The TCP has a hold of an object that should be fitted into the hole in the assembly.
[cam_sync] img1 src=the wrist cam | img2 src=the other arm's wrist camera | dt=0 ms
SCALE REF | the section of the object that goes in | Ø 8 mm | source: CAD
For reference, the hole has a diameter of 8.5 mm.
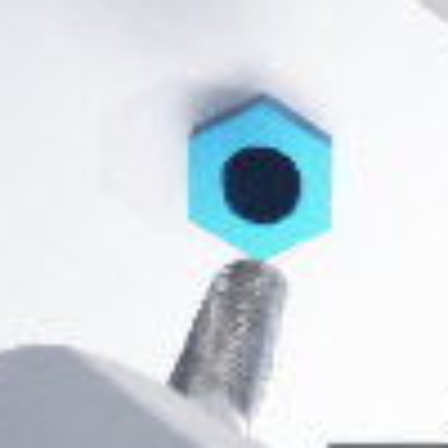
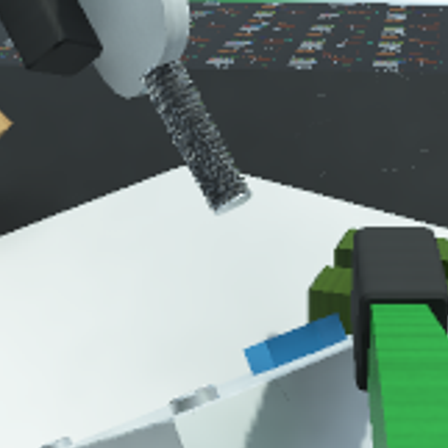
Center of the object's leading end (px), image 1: (252, 293)
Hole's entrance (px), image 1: (261, 186)
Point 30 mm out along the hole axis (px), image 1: (246, 291)
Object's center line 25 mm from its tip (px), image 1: (203, 423)
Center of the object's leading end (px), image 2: (233, 205)
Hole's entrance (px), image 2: (290, 331)
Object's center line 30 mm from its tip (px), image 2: (152, 55)
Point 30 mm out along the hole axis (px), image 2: (227, 172)
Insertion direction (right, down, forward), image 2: [0.36, 0.93, -0.07]
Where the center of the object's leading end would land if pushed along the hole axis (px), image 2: (283, 333)
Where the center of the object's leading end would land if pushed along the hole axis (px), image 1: (263, 210)
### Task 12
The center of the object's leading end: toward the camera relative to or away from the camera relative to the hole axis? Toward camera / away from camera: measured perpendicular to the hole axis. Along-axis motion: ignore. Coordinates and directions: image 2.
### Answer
Toward
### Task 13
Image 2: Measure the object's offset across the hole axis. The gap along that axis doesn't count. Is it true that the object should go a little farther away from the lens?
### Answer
Yes
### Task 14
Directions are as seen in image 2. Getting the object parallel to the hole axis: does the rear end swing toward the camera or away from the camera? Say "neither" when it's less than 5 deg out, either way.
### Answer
neither
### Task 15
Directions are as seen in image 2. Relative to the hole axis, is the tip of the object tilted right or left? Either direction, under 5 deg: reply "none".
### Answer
Right
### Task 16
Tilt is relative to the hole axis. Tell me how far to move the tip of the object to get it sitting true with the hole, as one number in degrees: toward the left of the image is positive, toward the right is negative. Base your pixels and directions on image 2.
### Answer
7°
